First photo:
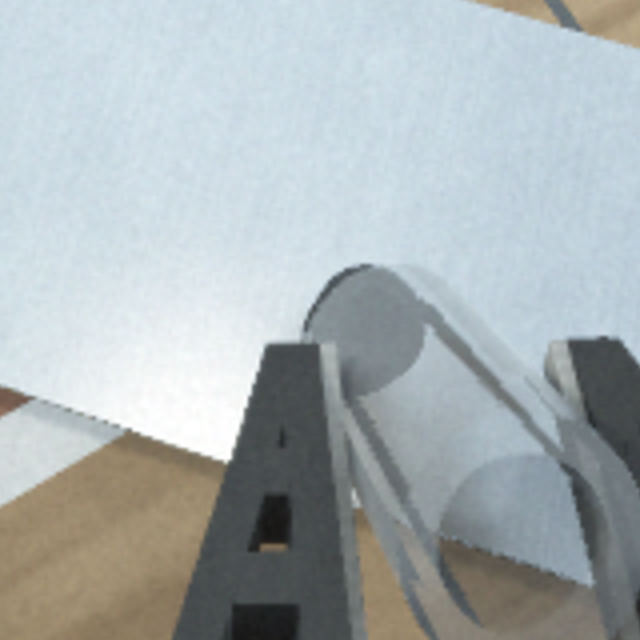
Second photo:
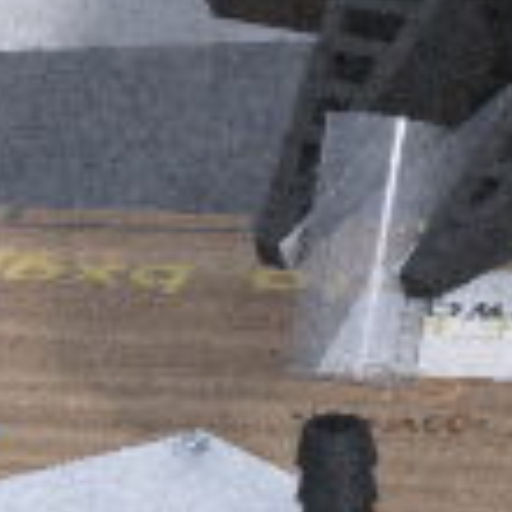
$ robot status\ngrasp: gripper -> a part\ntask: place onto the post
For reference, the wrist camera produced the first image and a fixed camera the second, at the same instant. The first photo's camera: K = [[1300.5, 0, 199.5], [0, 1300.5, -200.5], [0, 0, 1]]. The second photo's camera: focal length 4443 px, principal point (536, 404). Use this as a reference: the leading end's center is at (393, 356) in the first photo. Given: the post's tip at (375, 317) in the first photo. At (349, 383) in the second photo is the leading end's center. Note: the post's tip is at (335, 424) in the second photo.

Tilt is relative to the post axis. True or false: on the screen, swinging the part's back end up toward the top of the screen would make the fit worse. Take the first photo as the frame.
False
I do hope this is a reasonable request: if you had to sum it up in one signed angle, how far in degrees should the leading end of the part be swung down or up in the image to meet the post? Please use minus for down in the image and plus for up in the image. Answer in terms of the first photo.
-24.1°
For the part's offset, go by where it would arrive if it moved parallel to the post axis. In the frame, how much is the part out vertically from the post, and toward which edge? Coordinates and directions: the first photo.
4 mm, toward the bottom edge
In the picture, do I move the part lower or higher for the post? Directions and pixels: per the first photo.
Move it higher in the picture.
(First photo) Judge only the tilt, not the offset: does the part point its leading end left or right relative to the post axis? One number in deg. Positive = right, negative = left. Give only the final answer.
-5.3
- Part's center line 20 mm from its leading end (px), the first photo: (456, 448)
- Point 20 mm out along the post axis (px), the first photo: (405, 286)
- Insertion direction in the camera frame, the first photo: [-0.01, 0.48, 0.88]
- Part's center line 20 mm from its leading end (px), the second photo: (373, 234)
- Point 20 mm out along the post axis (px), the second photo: (332, 280)
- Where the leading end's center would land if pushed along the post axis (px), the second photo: (349, 415)
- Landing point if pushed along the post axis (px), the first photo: (386, 361)
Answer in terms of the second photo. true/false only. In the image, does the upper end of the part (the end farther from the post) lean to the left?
false
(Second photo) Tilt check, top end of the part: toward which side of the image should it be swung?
Left
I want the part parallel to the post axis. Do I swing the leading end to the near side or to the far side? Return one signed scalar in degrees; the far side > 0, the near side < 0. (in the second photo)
22.4
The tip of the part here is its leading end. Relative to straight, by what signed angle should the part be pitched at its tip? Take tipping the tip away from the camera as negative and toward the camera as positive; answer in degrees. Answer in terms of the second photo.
-22.4°
